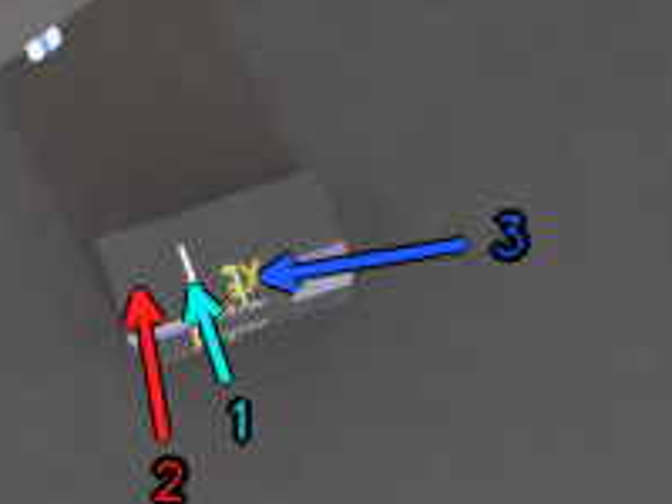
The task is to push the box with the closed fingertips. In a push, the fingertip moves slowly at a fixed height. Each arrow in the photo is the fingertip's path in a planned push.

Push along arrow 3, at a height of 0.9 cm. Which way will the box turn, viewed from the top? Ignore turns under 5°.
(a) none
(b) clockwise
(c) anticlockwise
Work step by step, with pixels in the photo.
The push goes from [462, 244] to [264, 277].
In the photo, it goes mostly left.
The center of mass is at [227, 271]. Projected to the push's height, it's at [228, 282].
The push's line passes through the center of mass.
Pushing left, through the center of mass, slides it with almost no turn.
Answer: a
